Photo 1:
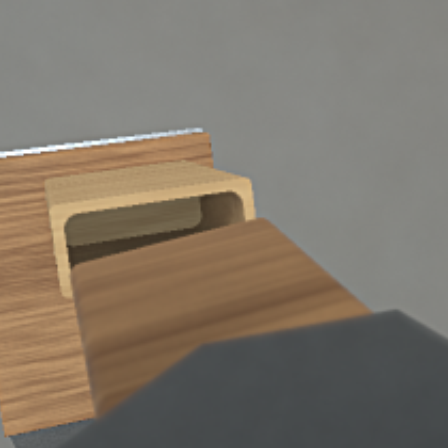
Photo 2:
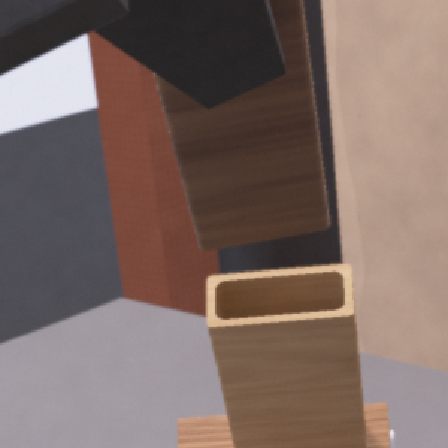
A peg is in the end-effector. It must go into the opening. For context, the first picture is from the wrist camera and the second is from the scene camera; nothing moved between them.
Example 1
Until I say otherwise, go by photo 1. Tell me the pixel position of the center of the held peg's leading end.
(179, 274)
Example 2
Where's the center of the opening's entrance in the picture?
(159, 236)
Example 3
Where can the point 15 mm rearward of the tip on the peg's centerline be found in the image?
(199, 309)
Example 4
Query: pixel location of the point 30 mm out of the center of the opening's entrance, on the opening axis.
(189, 265)
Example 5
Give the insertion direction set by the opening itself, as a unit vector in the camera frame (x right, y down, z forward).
[-0.31, -0.08, 0.95]
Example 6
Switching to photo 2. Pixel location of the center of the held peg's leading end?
(262, 221)
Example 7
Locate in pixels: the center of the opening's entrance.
(279, 295)
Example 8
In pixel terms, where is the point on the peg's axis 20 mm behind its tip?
(251, 164)
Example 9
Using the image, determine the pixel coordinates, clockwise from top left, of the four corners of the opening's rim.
(215, 281), (343, 270), (345, 309), (214, 320)
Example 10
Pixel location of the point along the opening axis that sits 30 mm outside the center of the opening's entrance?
(265, 205)
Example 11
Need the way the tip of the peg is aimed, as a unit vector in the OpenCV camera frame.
[0.15, 0.46, 0.87]
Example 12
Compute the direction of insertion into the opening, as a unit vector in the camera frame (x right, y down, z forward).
[0.15, 0.57, 0.81]
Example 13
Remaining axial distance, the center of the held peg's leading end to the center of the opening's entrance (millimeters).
26.9 mm
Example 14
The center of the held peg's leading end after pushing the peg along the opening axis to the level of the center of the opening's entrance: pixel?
(274, 301)
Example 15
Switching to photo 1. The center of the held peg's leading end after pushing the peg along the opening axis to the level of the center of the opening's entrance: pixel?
(153, 247)
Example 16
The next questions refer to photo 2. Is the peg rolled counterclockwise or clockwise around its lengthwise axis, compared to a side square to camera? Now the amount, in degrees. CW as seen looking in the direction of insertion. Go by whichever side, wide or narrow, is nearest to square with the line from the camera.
2° clockwise
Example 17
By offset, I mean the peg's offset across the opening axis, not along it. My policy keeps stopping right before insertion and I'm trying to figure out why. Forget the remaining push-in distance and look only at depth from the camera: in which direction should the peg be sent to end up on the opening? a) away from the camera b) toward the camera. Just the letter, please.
a
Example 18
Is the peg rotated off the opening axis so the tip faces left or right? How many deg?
1° right
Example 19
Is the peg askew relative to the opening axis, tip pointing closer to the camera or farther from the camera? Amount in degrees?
7° farther
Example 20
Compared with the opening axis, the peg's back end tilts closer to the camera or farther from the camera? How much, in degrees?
7° closer
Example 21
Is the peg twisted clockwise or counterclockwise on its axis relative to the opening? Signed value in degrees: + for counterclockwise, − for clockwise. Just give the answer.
6
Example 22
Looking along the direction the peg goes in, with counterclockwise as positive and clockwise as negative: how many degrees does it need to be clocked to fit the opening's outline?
-6°
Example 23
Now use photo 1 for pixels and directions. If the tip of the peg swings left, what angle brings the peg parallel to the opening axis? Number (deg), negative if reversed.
-1
